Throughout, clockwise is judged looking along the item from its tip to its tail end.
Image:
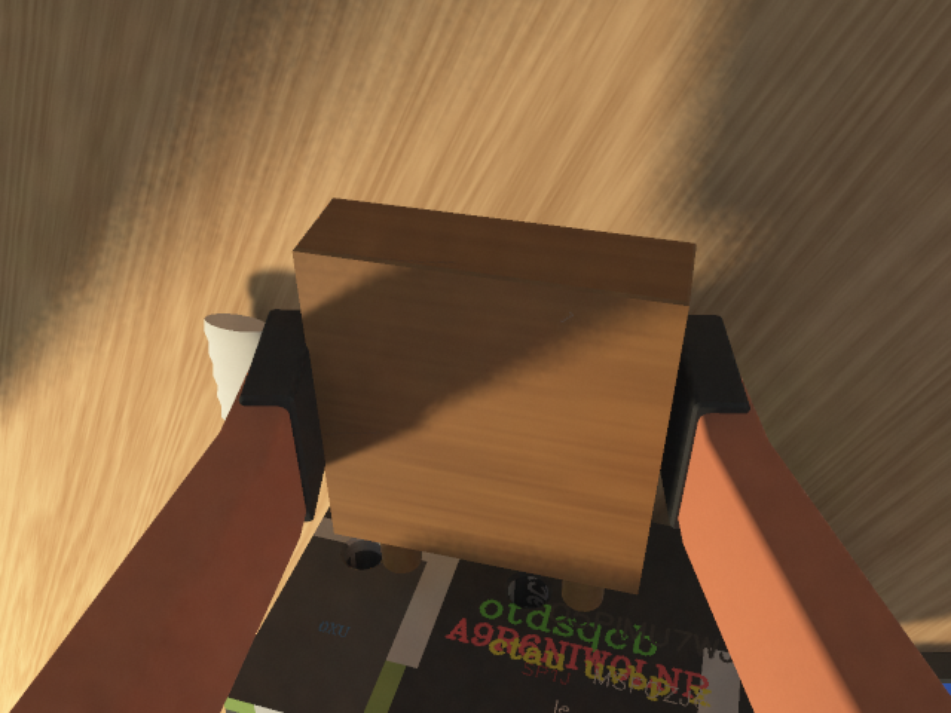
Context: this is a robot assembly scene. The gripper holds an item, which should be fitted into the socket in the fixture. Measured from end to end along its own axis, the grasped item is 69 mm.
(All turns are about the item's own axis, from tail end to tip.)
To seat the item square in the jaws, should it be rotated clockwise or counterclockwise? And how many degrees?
13 degrees clockwise

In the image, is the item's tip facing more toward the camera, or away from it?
away
